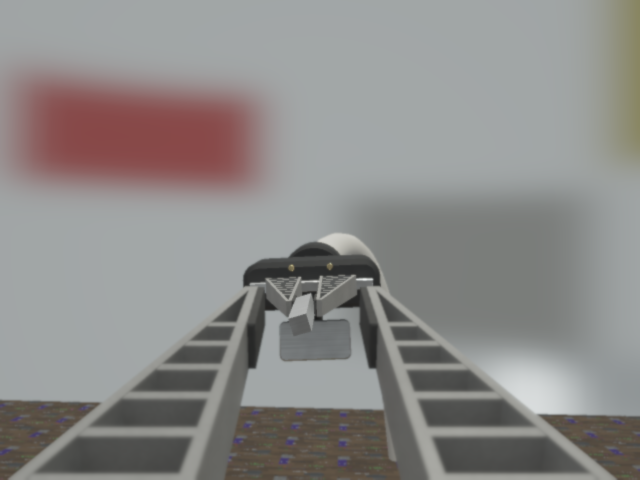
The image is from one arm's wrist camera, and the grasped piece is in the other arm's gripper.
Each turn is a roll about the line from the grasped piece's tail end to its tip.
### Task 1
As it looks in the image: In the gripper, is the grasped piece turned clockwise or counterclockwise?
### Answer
counterclockwise
